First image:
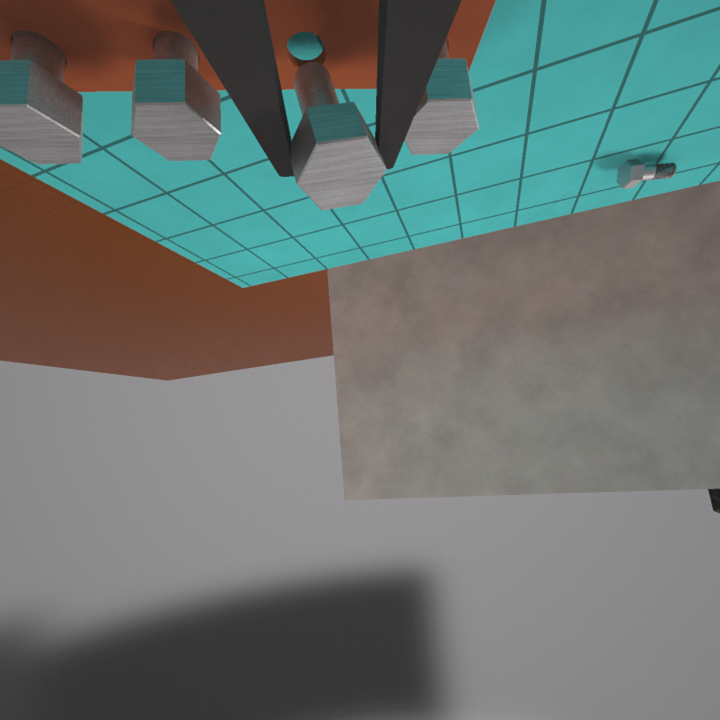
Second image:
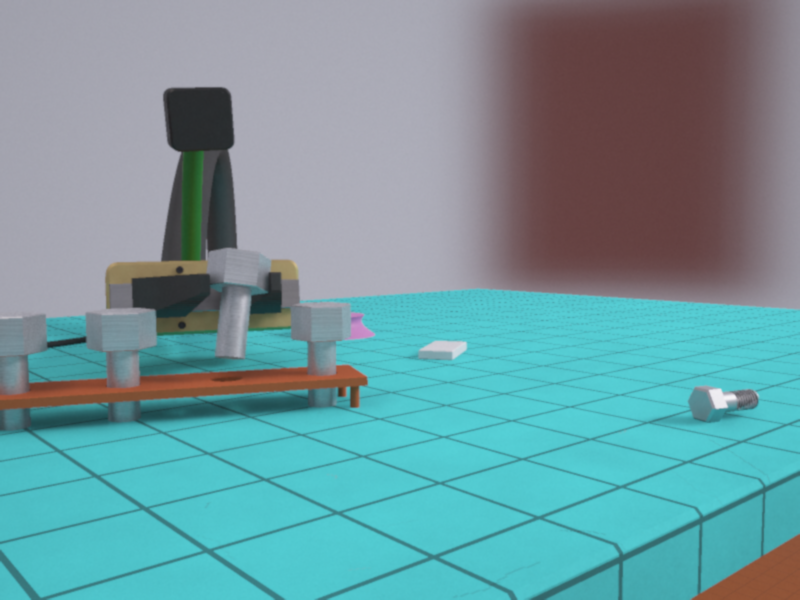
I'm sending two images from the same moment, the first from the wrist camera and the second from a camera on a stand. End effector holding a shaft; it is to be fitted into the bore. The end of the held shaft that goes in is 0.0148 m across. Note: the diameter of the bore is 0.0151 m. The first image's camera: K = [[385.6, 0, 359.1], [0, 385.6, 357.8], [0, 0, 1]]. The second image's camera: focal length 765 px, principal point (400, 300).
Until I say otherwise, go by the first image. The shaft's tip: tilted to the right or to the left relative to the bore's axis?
left

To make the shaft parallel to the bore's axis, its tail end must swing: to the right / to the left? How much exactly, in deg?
8.5° left

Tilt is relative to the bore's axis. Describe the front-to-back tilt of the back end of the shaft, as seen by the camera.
Leaning toward the camera

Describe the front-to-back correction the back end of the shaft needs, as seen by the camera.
Leaning away from the camera

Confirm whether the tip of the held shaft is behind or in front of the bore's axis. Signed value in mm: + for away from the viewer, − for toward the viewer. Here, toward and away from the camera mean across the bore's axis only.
2.9

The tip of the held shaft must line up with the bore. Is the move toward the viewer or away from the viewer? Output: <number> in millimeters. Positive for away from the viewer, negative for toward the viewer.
-2.9

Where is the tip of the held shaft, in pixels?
(312, 82)

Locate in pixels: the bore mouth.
(306, 52)

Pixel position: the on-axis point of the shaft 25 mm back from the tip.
(325, 124)

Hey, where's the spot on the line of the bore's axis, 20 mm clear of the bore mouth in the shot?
(309, 95)

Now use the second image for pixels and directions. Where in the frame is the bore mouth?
(226, 378)

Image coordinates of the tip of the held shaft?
(229, 357)

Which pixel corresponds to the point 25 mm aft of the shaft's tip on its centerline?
(235, 308)

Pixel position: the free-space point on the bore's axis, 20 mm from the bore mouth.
(225, 339)

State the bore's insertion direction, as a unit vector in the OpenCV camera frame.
[0.01, 1.00, 0.08]

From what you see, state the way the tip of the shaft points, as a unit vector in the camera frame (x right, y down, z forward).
[-0.06, 0.98, -0.18]

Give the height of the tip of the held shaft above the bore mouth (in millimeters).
11.0

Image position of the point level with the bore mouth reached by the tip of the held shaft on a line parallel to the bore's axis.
(230, 379)

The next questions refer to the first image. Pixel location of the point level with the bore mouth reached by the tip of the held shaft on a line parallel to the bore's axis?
(310, 59)
